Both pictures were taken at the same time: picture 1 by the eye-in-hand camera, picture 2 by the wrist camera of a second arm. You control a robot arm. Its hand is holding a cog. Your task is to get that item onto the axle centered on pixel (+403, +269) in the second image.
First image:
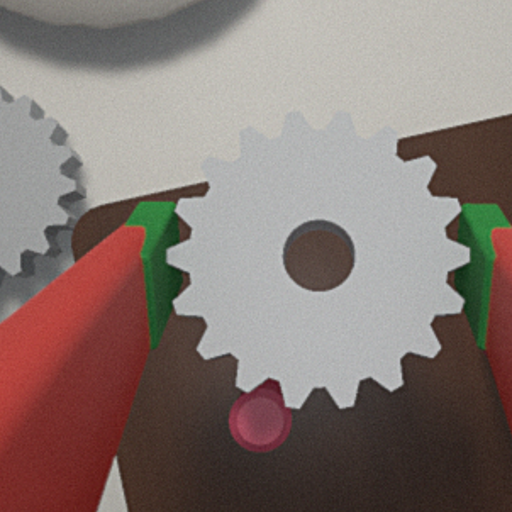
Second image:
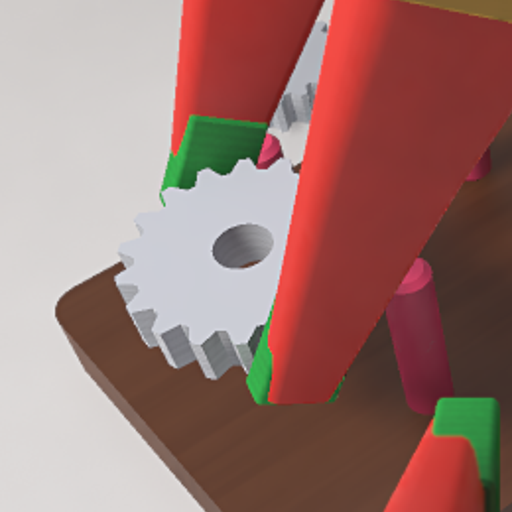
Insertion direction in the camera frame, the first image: [-0.07, 0.11, 0.99]
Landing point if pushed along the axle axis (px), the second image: x=258, y=287
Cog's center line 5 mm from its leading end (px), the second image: x=249, y=264
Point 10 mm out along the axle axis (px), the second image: x=395, y=230
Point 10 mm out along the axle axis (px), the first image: x=258, y=428
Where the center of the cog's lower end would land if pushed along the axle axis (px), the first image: x=318, y=264

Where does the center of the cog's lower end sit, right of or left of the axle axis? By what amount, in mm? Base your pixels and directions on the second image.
Left, 28 mm
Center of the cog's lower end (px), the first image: x=319, y=263
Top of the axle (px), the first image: x=260, y=421
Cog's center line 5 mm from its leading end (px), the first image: x=319, y=259

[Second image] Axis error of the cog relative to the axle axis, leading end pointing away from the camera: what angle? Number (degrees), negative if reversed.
+3

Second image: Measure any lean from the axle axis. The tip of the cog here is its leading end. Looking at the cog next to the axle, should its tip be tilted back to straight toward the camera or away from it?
Its tip should be tilted back toward the camera.
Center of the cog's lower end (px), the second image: x=256, y=282
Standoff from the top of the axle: 2 mm

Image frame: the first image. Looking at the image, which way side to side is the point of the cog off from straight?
Right

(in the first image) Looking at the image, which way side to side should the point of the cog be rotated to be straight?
Left
